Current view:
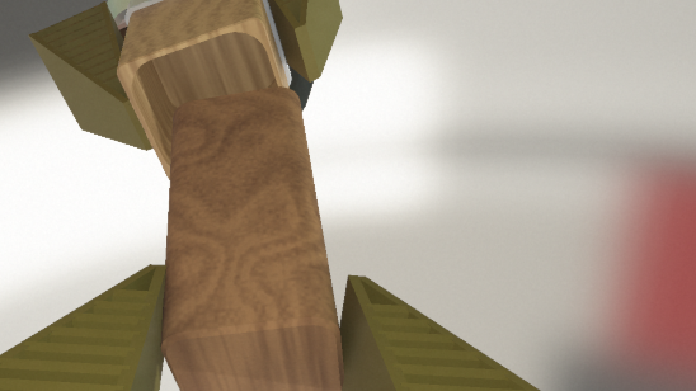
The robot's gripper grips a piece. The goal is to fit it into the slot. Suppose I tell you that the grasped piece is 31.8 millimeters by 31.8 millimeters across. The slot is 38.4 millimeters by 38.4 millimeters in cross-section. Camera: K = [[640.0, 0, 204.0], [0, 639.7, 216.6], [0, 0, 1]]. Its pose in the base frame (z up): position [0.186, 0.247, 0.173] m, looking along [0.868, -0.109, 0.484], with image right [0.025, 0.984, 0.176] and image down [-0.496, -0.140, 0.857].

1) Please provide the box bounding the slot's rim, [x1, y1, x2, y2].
[120, 22, 296, 180]
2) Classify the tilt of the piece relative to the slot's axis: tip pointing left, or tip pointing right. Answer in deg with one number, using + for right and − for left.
1
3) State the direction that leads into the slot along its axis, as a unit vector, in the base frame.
[0.99, 0.00, -0.15]
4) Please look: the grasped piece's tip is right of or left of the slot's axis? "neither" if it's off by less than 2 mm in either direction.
Right
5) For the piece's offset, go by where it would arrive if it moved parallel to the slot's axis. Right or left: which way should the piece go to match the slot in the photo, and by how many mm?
Left, 7.7 mm
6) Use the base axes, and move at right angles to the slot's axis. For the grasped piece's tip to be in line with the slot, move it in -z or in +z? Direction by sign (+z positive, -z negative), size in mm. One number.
-1.9
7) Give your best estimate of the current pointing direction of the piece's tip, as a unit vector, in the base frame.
[0.96, 0.03, -0.29]
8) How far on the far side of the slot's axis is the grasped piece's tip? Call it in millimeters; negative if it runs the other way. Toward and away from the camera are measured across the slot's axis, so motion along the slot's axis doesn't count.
1.1
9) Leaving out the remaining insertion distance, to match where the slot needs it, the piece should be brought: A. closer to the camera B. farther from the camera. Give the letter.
A
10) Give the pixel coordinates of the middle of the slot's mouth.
[212, 108]
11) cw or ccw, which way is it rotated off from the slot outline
cw
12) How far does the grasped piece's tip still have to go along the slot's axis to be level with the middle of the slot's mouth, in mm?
17.0 mm
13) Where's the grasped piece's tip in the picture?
[242, 141]
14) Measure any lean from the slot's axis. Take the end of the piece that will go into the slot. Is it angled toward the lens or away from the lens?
Toward the lens
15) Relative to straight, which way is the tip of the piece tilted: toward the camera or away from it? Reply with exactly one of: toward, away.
toward
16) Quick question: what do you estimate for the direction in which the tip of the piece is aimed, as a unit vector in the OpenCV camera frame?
[0.00, -0.72, 0.69]
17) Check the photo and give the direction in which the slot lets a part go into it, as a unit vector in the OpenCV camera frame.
[0.00, -0.62, 0.79]
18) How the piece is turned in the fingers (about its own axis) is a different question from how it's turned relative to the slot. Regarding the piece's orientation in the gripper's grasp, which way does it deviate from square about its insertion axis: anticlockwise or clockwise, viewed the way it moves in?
Anticlockwise
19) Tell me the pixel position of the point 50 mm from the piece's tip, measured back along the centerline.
[252, 297]
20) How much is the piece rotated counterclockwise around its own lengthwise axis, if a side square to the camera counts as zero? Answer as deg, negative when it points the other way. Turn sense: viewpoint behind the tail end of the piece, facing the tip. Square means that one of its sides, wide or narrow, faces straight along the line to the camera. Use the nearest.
6
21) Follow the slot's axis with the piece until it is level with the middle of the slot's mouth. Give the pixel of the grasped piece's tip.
[239, 109]
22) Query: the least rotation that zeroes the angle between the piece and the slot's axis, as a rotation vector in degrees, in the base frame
[0, -8, -1]
